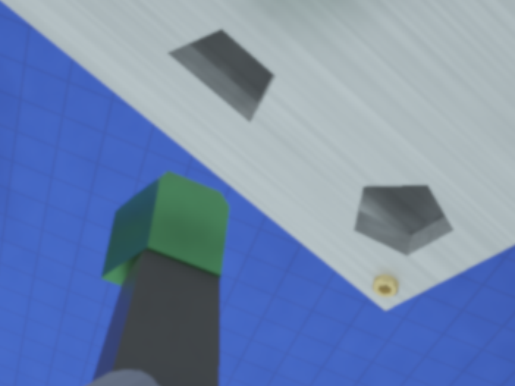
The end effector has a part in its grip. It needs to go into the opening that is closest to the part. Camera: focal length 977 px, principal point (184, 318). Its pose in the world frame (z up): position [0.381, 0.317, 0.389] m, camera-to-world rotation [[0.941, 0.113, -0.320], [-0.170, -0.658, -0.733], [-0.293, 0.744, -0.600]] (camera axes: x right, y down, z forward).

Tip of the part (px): (184, 196)
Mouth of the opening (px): (228, 71)
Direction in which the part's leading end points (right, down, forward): [0.12, -0.80, 0.60]
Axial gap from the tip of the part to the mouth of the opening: 29.1 mm
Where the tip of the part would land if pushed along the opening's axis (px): (236, 78)

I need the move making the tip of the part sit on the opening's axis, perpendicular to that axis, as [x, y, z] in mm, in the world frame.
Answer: [-1.0, 1.4, 0.0]

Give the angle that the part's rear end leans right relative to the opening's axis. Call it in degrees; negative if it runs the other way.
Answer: +11

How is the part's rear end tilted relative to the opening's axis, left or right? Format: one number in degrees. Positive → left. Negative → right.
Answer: -11

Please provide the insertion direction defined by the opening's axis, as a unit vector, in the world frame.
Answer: [0.00, 0.00, -1.00]

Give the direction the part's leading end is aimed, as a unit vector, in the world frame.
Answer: [-0.17, 0.07, -0.98]

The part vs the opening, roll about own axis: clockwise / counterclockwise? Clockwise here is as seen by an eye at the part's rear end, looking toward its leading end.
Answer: Counterclockwise

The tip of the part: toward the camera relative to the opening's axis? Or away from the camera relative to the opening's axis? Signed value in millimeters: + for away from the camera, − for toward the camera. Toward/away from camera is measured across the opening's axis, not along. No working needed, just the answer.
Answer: +0.7

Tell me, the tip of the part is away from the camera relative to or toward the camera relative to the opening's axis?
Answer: Away

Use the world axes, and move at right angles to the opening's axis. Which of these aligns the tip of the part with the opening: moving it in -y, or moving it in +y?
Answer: +y

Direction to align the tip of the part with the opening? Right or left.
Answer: Left
